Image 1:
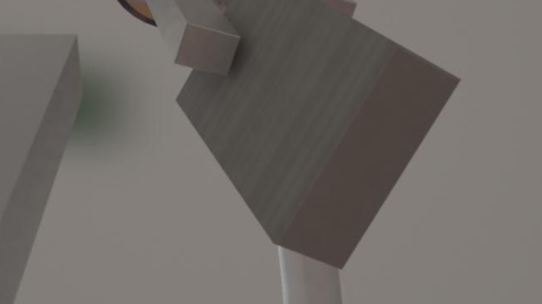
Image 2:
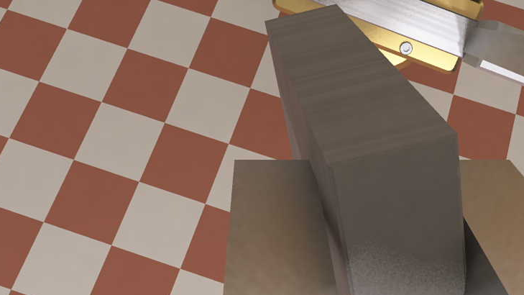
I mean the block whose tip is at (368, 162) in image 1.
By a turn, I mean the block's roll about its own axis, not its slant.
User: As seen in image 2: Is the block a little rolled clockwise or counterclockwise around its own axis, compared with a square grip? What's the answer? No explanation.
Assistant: counterclockwise

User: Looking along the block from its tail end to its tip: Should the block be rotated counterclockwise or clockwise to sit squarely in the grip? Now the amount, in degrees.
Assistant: clockwise, 12 degrees

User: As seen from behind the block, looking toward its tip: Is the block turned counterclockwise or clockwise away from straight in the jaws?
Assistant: counterclockwise
